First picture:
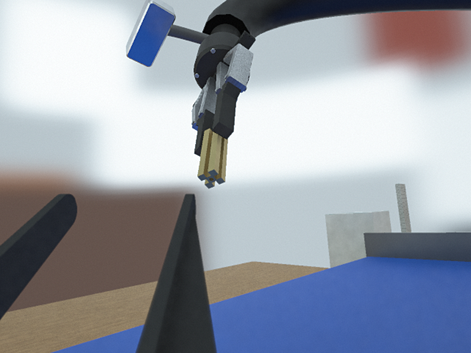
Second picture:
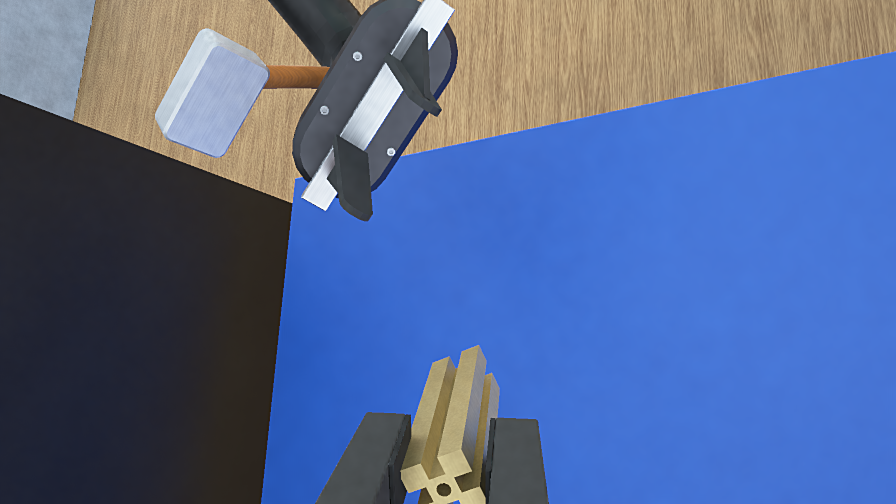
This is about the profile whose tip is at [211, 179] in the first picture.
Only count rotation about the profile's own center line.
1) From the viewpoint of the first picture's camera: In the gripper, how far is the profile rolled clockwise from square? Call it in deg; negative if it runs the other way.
24

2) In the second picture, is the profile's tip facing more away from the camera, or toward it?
Away

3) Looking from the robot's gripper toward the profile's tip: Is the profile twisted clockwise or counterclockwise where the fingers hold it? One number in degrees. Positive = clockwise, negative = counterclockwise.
-24

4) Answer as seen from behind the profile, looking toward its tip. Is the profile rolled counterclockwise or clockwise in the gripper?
Counterclockwise
